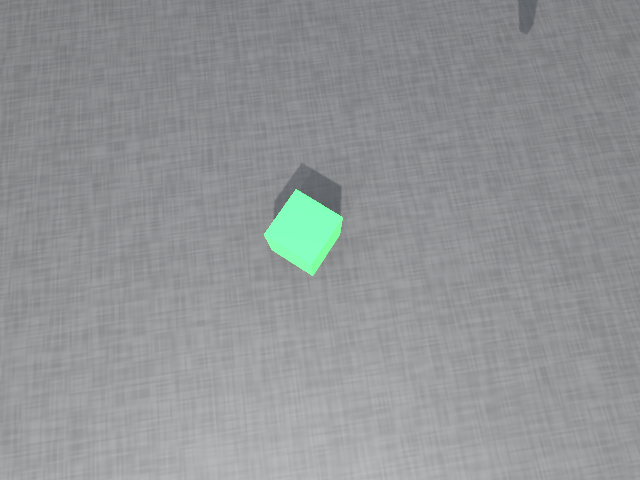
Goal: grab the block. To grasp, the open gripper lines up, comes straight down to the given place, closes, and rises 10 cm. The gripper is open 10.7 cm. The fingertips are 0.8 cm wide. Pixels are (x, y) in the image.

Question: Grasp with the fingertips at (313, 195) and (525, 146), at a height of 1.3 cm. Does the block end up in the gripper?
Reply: No
